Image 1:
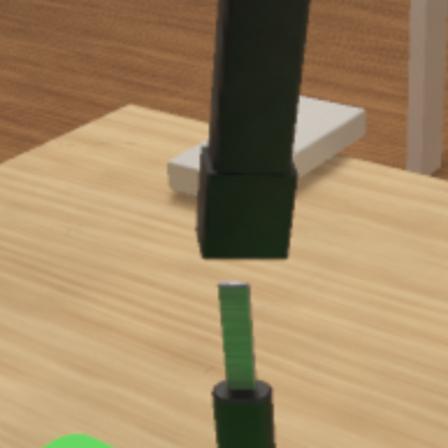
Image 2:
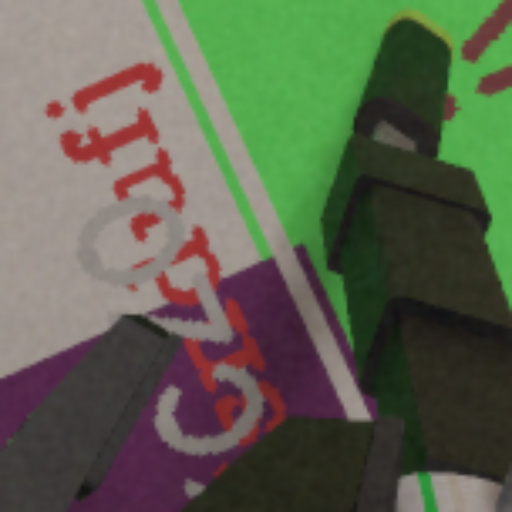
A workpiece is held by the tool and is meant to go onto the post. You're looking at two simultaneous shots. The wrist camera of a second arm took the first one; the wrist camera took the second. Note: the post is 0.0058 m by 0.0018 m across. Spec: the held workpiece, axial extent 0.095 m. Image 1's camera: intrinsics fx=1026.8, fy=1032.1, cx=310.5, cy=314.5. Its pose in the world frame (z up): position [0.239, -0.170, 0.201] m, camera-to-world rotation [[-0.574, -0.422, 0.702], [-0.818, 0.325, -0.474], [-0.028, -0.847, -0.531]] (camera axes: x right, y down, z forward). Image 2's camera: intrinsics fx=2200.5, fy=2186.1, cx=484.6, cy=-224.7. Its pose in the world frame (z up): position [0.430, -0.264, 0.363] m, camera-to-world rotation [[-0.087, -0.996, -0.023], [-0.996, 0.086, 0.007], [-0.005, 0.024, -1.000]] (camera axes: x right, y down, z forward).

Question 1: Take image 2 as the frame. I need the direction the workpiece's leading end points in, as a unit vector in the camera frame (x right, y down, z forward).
[-0.12, -0.11, 0.99]
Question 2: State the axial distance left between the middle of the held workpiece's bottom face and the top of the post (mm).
7.6 mm
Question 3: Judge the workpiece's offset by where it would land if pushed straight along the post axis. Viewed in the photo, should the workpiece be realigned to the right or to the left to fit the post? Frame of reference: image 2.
Left
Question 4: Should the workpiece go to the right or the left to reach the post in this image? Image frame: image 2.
The left
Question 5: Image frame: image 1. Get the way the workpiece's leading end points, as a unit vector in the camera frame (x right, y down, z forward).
[-0.12, 0.84, 0.54]
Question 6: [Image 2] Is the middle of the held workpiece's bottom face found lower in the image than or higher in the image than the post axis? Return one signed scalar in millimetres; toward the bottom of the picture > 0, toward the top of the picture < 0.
0.9
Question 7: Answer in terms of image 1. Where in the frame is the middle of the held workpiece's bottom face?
(241, 244)
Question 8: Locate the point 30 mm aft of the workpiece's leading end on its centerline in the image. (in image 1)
(256, 79)
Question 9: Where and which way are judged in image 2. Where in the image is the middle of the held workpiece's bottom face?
(397, 196)
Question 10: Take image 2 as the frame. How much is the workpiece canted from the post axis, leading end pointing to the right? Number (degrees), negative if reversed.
-7
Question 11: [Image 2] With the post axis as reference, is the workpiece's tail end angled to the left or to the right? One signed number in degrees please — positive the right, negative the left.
7
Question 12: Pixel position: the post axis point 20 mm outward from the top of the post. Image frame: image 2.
(377, 213)
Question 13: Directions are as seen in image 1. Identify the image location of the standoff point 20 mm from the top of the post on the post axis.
(225, 179)
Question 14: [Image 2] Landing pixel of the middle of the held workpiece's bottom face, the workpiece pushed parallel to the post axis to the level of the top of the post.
(400, 182)
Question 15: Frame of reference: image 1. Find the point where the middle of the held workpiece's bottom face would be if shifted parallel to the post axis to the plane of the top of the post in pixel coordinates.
(243, 282)
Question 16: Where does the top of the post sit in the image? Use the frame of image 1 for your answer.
(233, 282)
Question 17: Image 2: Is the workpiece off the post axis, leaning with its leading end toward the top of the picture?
yes
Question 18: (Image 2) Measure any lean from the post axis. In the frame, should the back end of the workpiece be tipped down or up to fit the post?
up
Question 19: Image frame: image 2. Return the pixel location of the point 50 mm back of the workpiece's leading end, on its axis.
(440, 360)
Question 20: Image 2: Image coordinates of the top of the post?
(387, 174)
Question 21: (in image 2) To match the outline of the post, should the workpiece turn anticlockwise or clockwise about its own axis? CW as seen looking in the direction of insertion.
clockwise
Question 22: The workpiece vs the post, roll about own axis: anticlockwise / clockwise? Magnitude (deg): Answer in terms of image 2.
anticlockwise, 16°
